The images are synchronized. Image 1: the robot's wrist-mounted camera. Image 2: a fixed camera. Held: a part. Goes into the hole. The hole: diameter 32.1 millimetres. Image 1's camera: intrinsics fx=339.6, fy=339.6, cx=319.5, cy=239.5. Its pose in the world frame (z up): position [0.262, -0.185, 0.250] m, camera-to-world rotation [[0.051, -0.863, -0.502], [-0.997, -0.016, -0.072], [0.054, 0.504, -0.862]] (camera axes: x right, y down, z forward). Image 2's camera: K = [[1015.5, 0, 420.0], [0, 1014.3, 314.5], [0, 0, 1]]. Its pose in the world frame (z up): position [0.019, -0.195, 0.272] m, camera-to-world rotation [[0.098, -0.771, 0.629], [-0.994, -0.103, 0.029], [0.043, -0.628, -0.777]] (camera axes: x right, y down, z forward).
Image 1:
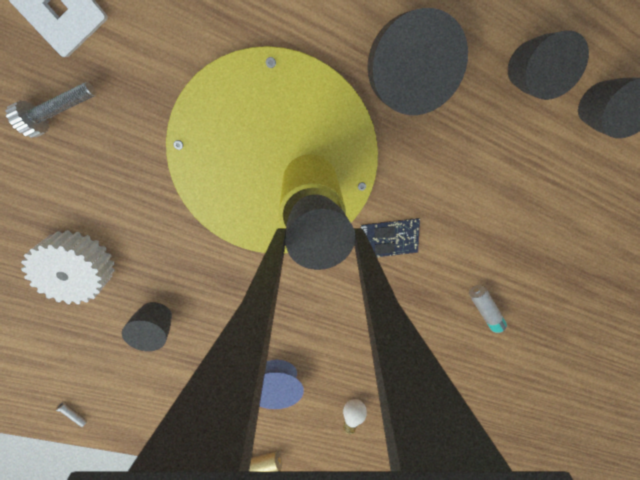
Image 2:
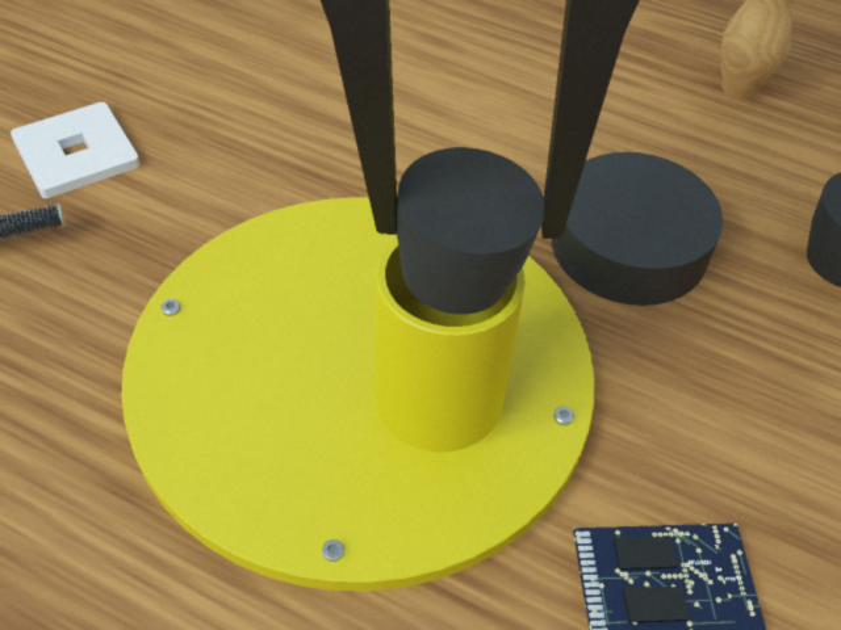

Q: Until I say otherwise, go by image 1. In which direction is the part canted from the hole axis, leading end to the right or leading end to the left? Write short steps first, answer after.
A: Leading end at (314,216)
20 mm back along its center line: (319,235)
If it were straight, that would be at (316,235)
The difference has a component of 3.0 px to the right
At about 2.08 px/mm, that's 3.0 / 2.08 = 1.4 mm
Its back end leans asin(1.4 / 20) = 4° that way, so its leading end points to the left
So: Left

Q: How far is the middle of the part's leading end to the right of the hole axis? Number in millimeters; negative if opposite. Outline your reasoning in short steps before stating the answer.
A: Leading end at (314,216), hole at (312,215)
Gap along the axis ≈ 1.1 mm
Pushed straight in, it lands at (314,215)
Its miss has a component of 1.9 px to the right
Scale that way ≈ 1.87 px/mm
Offset = 1.9 / 1.87 = 1.0 mm
So: +1.0
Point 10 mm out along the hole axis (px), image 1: (313,224)
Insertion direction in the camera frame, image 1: [-0.05, -0.50, 0.86]
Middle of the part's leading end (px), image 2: (455,272)
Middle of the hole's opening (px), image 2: (451,275)
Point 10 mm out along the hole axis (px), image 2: (453,246)
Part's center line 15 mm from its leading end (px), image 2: (464,230)
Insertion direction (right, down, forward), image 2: [-0.04, 0.63, 0.78]
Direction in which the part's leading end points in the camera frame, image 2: [-0.12, 0.62, 0.78]
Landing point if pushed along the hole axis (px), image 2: (455,275)
